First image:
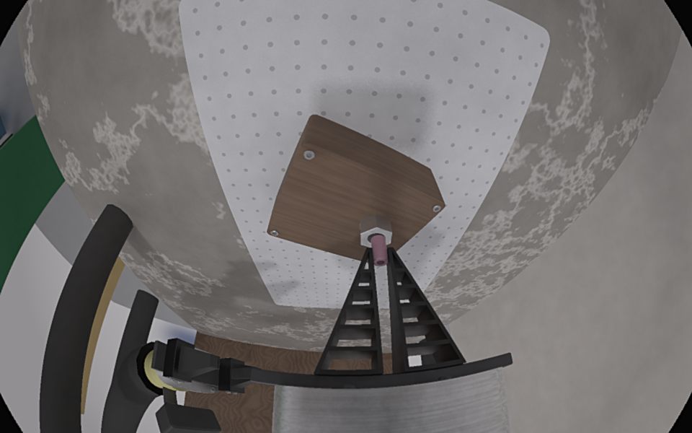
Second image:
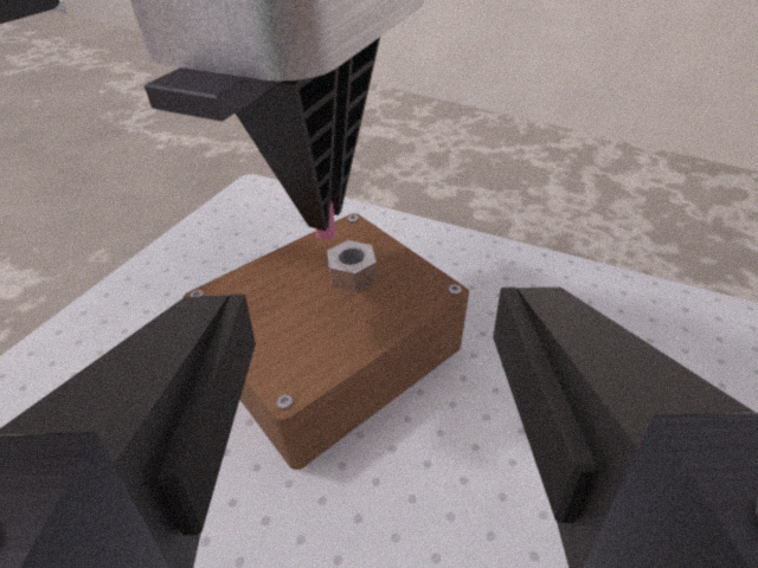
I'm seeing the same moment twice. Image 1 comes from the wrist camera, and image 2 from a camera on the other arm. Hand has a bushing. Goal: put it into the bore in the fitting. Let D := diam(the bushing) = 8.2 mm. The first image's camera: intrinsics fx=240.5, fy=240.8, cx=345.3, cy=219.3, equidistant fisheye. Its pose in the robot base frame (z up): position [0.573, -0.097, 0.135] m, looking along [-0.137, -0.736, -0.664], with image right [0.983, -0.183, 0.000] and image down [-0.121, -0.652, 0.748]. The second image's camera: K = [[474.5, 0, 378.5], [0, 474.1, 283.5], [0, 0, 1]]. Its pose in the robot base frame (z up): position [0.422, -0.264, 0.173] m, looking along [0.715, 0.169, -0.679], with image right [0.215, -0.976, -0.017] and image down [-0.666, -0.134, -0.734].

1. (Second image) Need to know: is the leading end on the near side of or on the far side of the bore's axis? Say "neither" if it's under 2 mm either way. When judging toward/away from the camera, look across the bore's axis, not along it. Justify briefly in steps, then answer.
The second image: leading end at (326, 234), bore at (351, 255)
The first image: leading end at (378, 239), bore at (376, 239)
Let g be the gap along the axis, d the offset away from the second image's camera, and s the offset to the right in the second image
s ≈ -9.5 mm
In the second image it looks 9.3 mm out along the axis: 0.78 g + 0.63 d + 0.02 s = 9.3
In the first image it looks 1.1 mm across the axis (right is positive): 0.93 d + 0.36 s = 1.1
Solving: g = 8.2 mm, d = 4.9 mm
Answer: Far side
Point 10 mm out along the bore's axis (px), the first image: (377, 252)
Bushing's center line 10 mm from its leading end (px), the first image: (379, 254)
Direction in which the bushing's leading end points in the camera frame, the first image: [0.00, -0.73, 0.69]
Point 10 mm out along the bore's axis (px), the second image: (349, 236)
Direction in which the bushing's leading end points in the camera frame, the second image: [0.04, 0.74, 0.67]
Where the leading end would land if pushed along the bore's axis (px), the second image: (328, 250)
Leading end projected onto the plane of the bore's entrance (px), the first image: (376, 228)
